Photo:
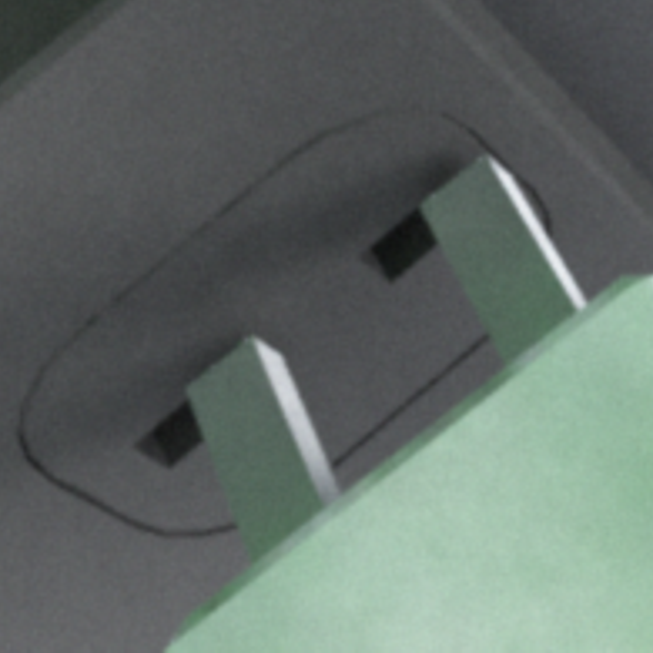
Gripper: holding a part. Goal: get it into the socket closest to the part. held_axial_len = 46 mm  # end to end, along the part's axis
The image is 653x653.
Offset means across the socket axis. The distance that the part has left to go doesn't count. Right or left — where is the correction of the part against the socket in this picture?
Left

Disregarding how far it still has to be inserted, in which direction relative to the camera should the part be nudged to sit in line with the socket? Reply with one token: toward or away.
away

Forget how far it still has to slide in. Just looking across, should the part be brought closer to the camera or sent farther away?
farther away

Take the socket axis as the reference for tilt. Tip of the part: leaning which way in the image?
Right
